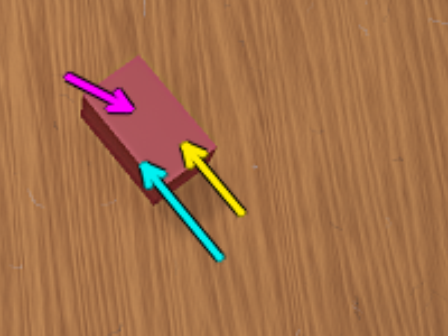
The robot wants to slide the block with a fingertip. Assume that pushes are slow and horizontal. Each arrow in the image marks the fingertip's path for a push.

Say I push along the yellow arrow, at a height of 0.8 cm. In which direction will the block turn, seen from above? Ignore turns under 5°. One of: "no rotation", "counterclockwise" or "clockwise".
counterclockwise
